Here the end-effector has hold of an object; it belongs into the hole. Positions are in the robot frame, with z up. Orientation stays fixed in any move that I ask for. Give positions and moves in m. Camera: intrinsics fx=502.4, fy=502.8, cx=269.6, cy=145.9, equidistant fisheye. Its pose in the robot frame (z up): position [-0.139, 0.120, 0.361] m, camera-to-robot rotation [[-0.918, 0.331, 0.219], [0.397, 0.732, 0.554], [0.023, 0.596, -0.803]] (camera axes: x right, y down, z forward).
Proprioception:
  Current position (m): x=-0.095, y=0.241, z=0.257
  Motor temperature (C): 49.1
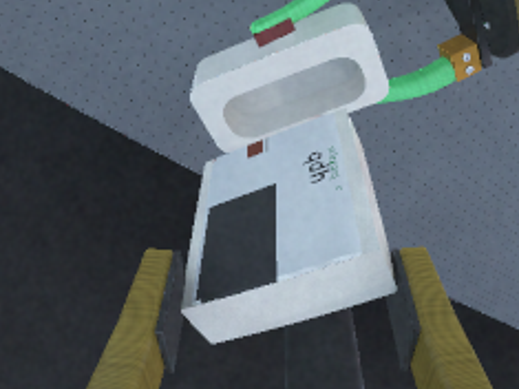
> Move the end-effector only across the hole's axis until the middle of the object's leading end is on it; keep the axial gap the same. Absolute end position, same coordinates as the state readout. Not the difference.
x=-0.105, y=0.233, z=0.257

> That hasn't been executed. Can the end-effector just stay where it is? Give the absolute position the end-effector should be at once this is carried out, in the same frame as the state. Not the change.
x=-0.095, y=0.241, z=0.257
